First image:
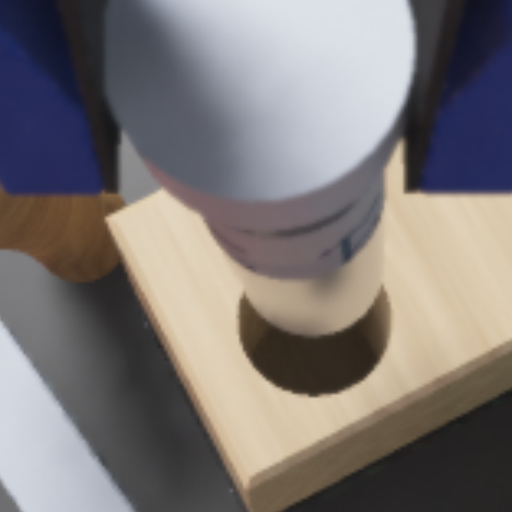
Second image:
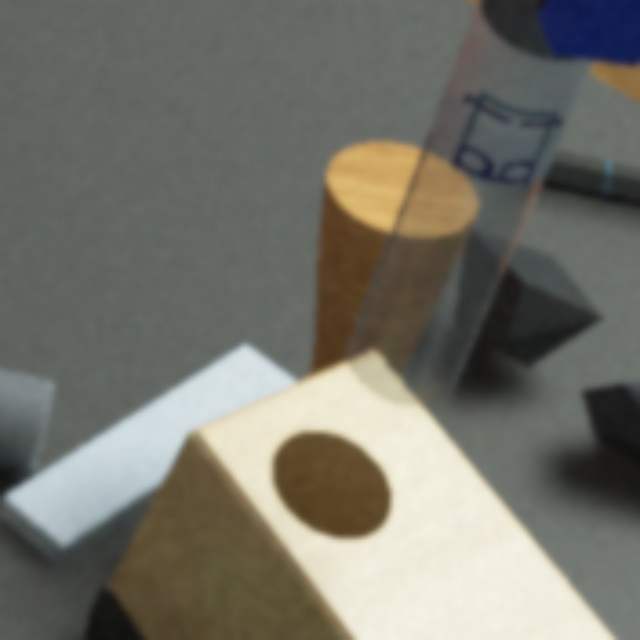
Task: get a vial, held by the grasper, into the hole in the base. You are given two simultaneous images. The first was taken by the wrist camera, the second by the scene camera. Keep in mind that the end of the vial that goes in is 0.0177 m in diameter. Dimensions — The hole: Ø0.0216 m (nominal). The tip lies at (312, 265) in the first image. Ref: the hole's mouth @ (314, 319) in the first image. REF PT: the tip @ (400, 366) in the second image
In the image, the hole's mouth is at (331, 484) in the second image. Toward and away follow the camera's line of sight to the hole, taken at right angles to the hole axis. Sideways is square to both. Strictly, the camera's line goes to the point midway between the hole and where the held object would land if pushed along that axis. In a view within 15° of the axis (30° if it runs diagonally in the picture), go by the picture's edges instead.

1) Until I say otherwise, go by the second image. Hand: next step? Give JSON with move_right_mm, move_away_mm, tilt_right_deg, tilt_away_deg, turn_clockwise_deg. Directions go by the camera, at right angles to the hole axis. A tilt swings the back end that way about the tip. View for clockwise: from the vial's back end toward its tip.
{"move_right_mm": 0.1, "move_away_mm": -0.4, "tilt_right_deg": 6, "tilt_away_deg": 1, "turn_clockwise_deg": 0}
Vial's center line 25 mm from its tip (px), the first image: (303, 232)
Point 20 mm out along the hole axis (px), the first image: (315, 287)
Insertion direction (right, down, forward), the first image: [0.03, 0.26, 0.97]
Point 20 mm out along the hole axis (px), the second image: (373, 412)
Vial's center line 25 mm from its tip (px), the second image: (442, 261)
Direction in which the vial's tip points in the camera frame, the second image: [-0.17, 0.78, 0.60]
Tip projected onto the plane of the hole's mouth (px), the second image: (332, 482)
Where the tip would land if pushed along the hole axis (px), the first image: (311, 318)
